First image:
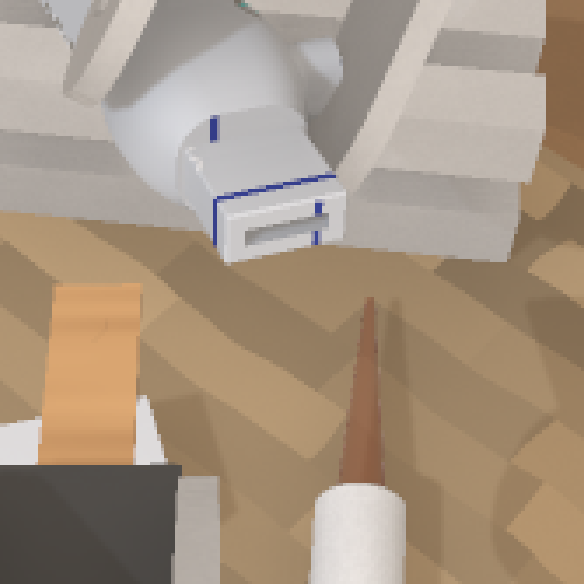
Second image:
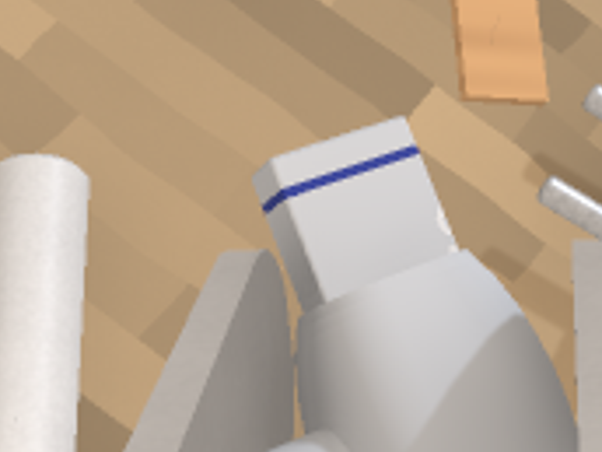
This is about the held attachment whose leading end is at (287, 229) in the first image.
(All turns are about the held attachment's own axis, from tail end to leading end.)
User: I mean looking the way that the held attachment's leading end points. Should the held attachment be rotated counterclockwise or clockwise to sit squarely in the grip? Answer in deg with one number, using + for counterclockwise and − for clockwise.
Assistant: +29

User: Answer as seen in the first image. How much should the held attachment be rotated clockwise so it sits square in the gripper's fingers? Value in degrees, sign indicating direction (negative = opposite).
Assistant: +29

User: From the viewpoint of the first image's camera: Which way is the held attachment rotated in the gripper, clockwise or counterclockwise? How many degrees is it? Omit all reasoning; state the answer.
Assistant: counterclockwise, 29°

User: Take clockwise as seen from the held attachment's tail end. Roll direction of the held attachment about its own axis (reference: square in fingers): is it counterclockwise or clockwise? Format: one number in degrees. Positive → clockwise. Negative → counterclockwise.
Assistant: +29
